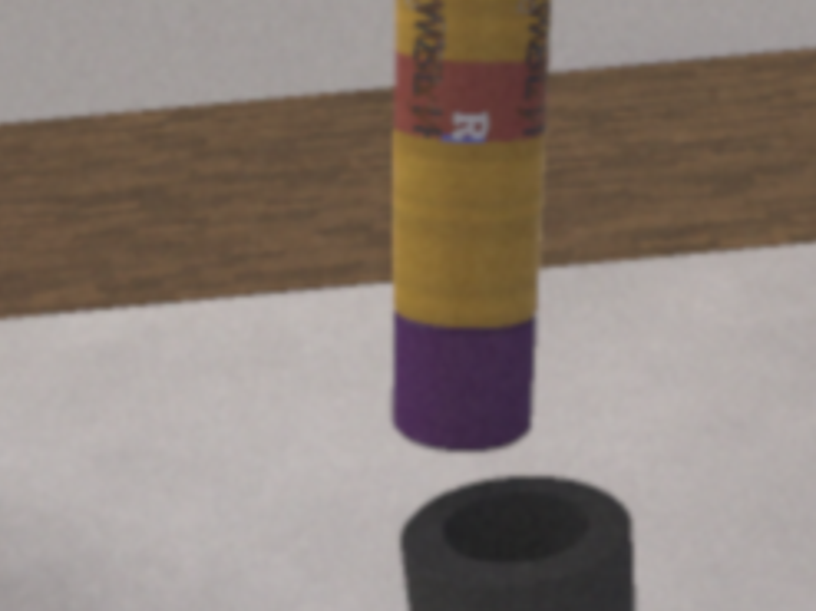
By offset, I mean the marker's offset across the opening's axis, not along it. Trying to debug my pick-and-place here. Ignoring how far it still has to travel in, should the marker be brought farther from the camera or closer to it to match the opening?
Closer

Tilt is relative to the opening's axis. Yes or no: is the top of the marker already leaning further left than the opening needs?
no

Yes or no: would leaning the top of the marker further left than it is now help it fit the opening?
yes

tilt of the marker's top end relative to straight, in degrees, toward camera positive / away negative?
-5°

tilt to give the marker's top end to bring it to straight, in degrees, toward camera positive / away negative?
+5°

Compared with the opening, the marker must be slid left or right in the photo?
Right
